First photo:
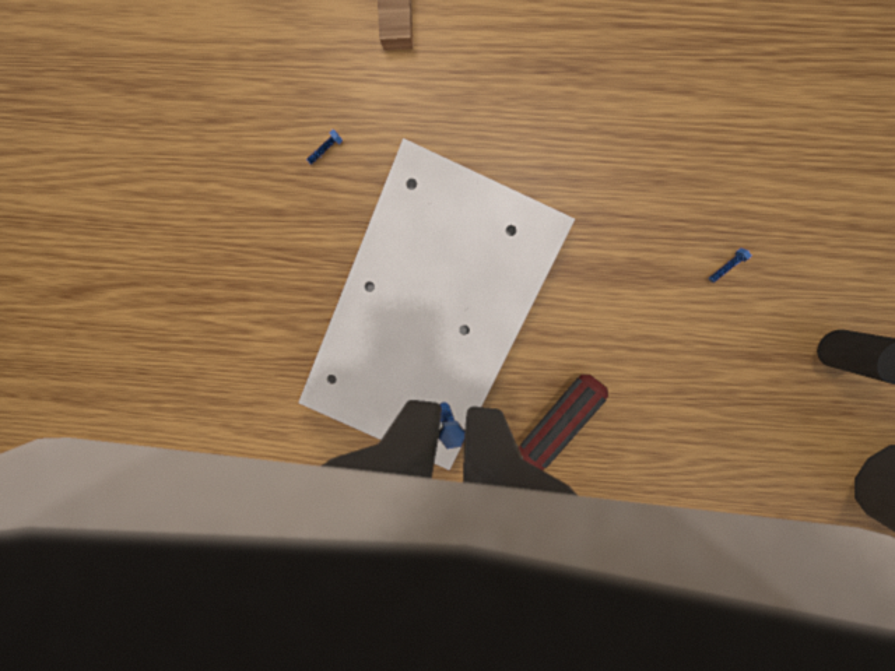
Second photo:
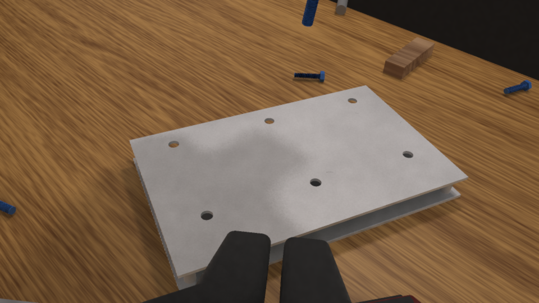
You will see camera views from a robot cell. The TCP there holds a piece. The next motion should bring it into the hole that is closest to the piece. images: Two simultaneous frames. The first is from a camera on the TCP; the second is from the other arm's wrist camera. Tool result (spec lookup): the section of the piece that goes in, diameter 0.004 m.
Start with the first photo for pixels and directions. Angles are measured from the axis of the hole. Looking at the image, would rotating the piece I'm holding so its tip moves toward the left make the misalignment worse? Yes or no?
Yes

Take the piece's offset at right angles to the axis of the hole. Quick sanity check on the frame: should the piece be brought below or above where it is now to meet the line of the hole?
Above

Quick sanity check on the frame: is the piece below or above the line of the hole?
Below

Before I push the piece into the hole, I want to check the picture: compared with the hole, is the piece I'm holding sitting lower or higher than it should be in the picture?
lower

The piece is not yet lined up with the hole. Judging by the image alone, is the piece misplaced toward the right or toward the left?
Toward the left

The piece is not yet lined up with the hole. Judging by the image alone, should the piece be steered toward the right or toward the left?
Toward the right
